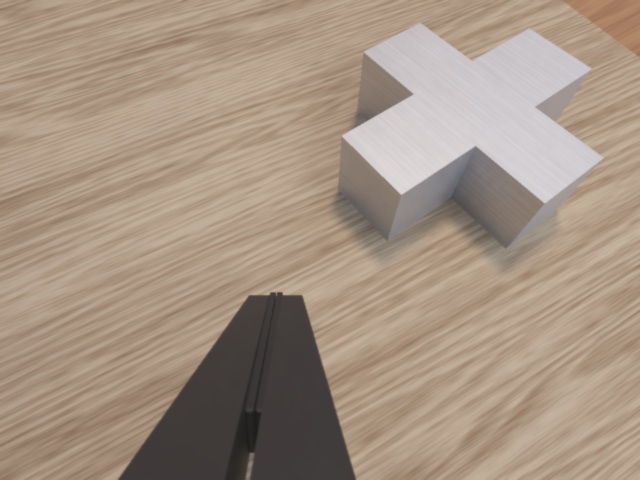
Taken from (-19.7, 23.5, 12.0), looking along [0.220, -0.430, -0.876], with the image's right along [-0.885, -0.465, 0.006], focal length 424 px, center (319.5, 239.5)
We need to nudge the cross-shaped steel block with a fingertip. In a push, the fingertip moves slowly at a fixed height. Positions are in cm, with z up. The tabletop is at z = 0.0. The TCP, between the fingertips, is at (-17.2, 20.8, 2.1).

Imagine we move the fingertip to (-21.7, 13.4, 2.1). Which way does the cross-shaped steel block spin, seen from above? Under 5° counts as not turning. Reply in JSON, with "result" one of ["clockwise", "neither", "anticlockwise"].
{"result": "anticlockwise"}
